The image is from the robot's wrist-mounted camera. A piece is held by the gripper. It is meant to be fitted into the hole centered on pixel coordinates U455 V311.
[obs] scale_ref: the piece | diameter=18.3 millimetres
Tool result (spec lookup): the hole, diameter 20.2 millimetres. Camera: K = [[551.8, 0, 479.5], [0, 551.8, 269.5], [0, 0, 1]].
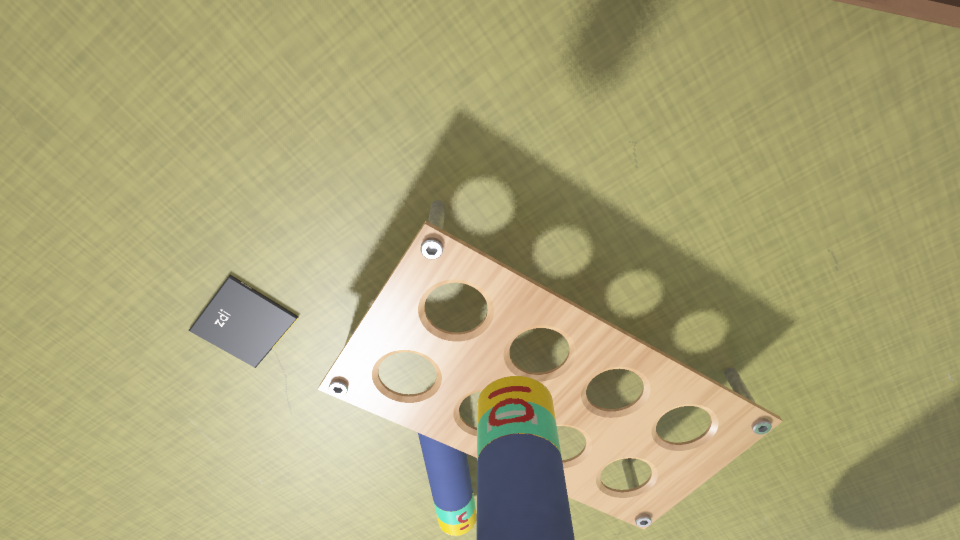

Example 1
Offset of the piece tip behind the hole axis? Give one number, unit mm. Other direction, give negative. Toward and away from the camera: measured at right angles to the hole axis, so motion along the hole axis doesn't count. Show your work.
Tip at (514, 403), hole at (455, 311)
Gap along the axis ≈ 44.3 mm
Pushed straight in, it lands at (506, 300)
Its miss has a component of 10.9 px toward the viewer
Scale that way ≈ 2.62 px/mm
Offset = 10.9 / 2.62 = 4.2 mm
So: -4.2
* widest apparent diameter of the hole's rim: 64 px
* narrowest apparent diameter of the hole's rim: 52 px
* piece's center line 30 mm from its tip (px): (523, 513)
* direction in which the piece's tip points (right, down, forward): [0.00, -0.52, 0.86]
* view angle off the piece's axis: 45°
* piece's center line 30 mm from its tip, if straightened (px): (523, 513)
